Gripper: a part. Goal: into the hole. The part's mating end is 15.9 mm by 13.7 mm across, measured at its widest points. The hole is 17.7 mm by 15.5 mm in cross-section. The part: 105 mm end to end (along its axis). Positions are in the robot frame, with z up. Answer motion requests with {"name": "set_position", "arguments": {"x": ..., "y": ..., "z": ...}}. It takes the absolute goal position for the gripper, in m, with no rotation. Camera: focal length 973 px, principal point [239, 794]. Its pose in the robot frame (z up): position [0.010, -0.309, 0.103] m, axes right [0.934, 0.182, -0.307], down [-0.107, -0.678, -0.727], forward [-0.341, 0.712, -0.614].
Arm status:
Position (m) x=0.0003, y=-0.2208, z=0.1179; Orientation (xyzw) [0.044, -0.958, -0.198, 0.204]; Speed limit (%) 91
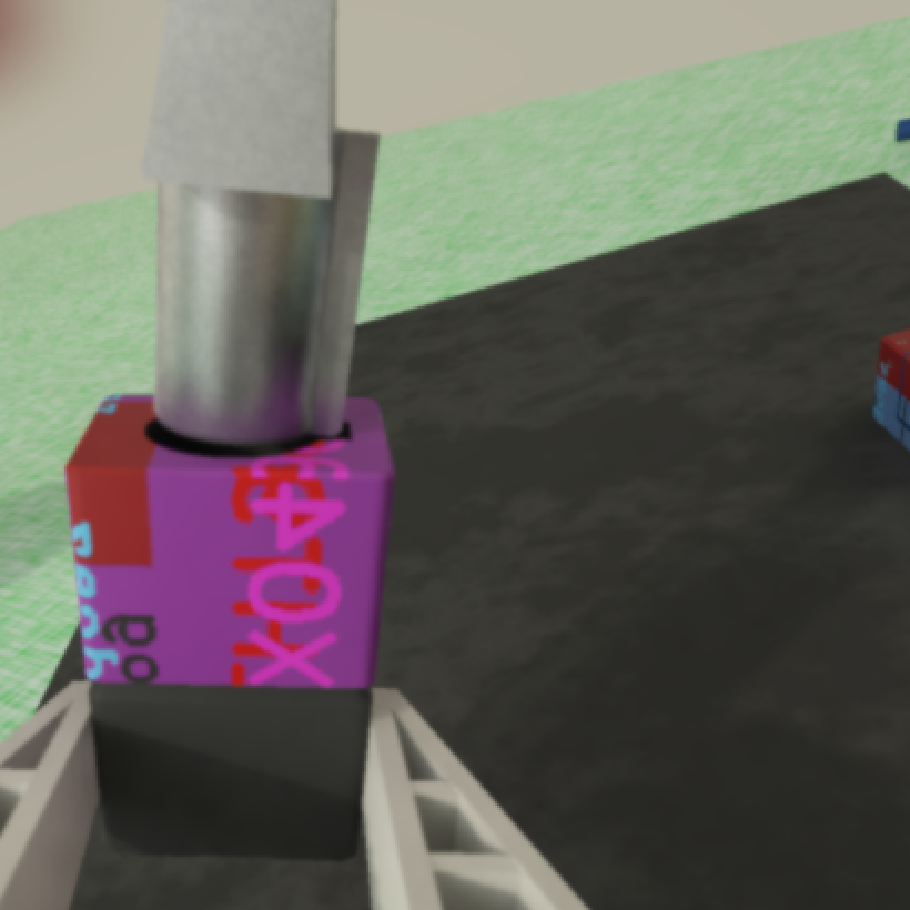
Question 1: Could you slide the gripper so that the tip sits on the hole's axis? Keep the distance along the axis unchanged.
{"name": "set_position", "arguments": {"x": 0.0003, "y": -0.2208, "z": 0.1179}}

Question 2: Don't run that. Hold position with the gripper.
{"name": "set_position", "arguments": {"x": 0.0003, "y": -0.2208, "z": 0.1179}}
